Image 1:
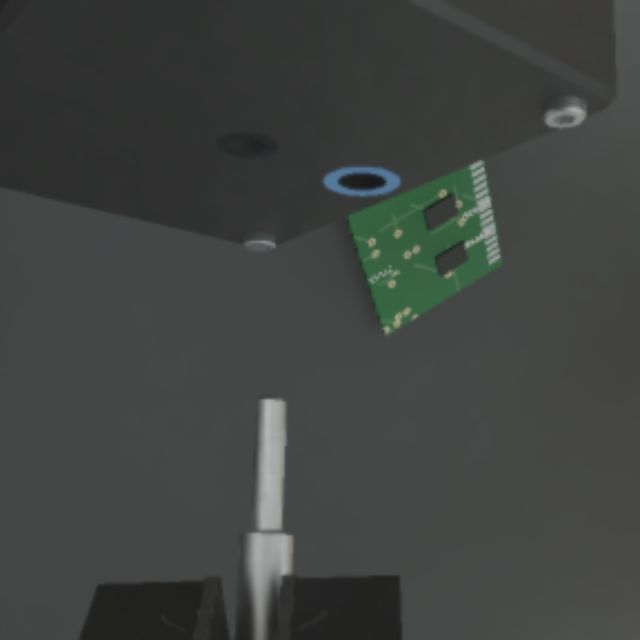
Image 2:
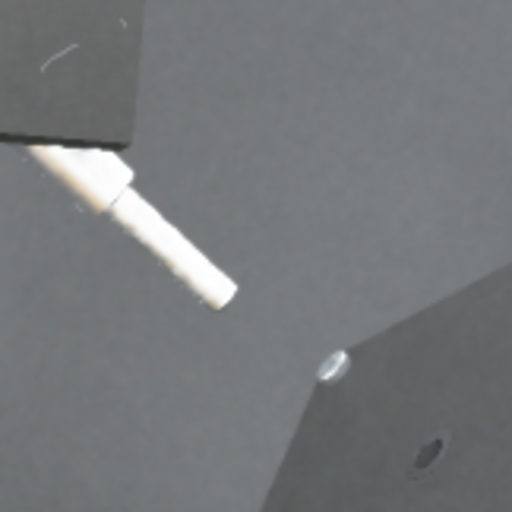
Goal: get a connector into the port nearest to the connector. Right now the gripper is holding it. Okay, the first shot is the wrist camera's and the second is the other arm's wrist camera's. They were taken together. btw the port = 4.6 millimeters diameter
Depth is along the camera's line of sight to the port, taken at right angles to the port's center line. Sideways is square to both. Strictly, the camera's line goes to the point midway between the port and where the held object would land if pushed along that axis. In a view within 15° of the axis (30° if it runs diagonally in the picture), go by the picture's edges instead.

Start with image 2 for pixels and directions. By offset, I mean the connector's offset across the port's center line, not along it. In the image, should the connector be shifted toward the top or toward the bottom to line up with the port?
Toward the top
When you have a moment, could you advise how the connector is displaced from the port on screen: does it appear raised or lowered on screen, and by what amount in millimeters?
Lowered, 3 mm
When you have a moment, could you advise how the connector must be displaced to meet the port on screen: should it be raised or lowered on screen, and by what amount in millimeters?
Raised, 3 mm
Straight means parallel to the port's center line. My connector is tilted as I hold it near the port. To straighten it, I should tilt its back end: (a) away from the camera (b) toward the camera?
b
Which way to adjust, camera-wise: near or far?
Far.
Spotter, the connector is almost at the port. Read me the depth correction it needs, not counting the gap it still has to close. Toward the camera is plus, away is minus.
-2 mm
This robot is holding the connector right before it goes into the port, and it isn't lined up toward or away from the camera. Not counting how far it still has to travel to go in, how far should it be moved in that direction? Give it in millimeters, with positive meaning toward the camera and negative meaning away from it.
-2 mm
